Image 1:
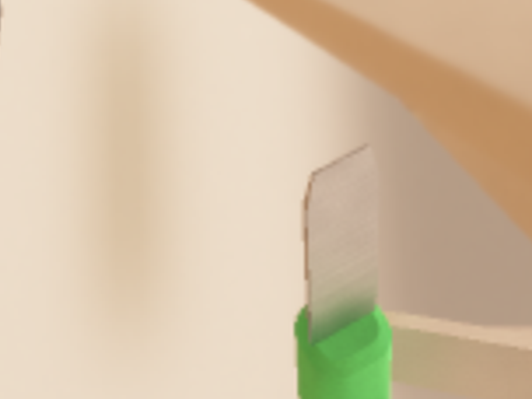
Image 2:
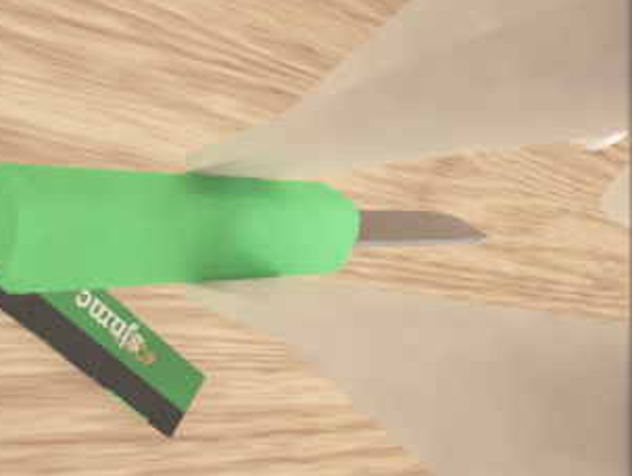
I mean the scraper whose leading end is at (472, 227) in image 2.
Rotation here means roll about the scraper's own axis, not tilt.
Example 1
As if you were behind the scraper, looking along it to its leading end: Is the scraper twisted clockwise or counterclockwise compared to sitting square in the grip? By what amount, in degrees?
28° clockwise

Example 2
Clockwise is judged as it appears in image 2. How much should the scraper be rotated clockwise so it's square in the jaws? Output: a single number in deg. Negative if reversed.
-28

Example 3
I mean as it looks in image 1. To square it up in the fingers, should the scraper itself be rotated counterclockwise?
No
